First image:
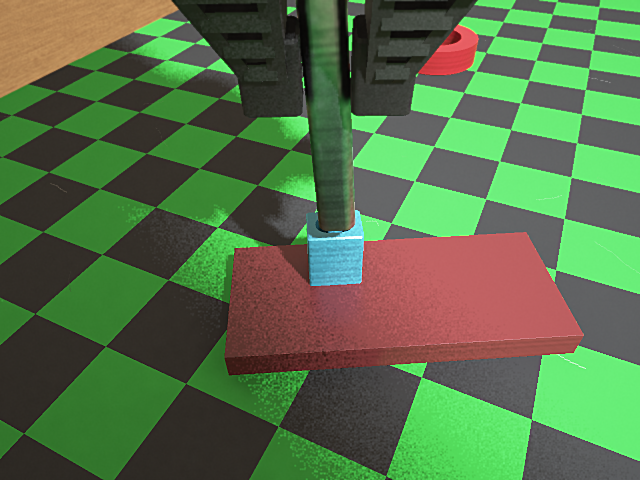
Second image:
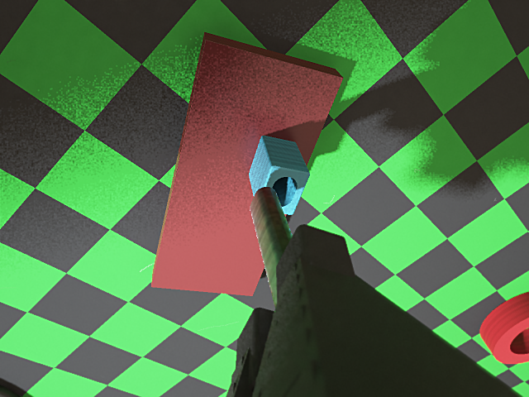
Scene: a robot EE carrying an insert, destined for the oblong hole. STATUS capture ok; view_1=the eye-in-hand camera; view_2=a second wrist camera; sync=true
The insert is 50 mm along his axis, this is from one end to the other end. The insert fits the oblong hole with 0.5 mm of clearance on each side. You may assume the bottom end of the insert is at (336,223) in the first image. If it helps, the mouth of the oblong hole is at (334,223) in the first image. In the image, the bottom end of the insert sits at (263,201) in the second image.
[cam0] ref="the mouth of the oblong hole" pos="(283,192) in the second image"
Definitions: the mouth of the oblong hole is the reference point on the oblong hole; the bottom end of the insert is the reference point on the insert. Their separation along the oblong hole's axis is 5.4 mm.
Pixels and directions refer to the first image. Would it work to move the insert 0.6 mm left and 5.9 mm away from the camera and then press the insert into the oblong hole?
No. Tilt the insert's rear end 3° right, pivoting on its leading end. Turn it 4° counterclockwise, as seen from its rear end. Then make that move, and slide it straight in.
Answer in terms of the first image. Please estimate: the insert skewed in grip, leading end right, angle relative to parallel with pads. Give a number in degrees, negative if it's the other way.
3
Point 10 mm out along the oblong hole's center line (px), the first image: (334,189)
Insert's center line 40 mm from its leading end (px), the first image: (324,38)
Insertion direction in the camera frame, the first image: [0.01, 0.74, 0.67]
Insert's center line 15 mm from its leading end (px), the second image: (276,243)
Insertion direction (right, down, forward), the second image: [-0.15, -0.57, 0.80]
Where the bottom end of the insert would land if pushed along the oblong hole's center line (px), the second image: (259,188)
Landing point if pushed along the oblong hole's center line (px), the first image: (336,241)
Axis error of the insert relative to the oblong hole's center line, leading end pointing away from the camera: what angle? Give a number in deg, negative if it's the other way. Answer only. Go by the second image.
3
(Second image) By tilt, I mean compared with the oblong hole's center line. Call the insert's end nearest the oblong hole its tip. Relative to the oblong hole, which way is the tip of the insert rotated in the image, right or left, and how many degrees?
Left, 2 degrees
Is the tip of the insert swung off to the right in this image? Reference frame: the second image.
No.
